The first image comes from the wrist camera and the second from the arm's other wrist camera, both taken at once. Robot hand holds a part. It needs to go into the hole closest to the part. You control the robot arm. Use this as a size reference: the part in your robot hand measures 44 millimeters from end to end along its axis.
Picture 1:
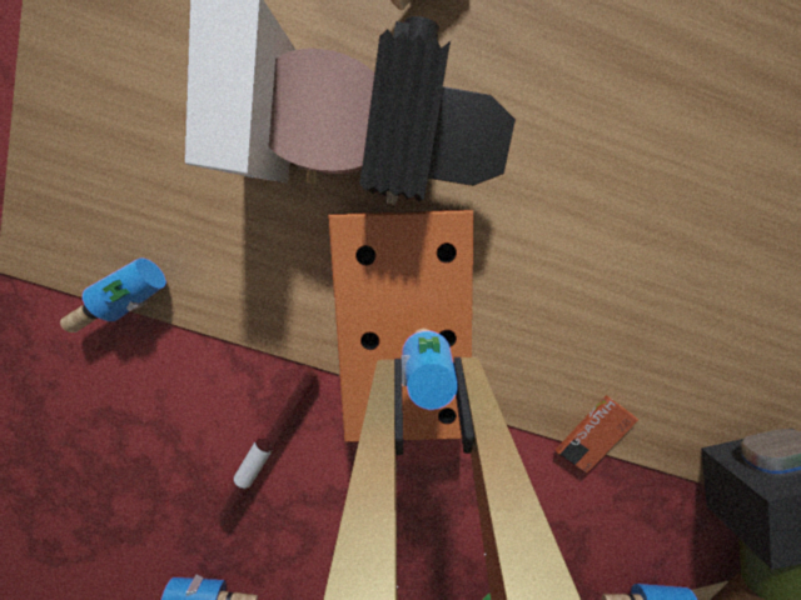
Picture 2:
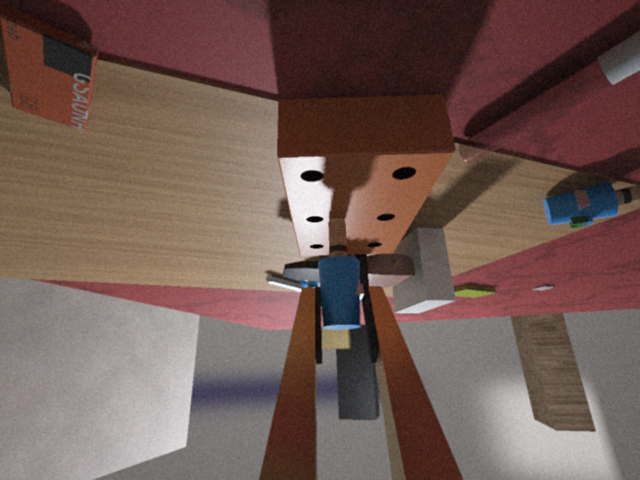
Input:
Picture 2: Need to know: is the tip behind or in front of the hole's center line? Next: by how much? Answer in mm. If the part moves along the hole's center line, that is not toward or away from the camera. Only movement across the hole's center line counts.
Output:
behind, 1 mm
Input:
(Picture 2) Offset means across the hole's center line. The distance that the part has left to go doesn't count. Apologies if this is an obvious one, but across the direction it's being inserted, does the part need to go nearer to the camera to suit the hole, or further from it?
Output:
nearer
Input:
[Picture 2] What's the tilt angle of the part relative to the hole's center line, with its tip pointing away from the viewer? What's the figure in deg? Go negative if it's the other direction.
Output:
0
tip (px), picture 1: (423, 337)
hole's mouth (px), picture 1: (446, 338)
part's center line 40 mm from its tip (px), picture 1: (431, 381)
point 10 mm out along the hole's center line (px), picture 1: (450, 347)
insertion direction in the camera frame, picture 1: [0.00, -0.24, 0.97]
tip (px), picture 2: (336, 221)
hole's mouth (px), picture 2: (314, 219)
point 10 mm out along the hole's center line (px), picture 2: (315, 241)
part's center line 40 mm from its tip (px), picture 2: (341, 317)
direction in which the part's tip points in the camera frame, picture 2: [-0.02, -0.93, 0.36]
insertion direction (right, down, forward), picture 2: [-0.02, -0.94, 0.35]
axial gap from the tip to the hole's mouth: 1 mm
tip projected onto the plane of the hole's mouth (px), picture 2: (336, 219)
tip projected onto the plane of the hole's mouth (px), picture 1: (423, 336)
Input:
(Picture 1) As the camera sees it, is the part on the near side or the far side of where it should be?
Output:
the near side
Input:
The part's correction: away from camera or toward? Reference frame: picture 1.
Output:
Away from the camera.
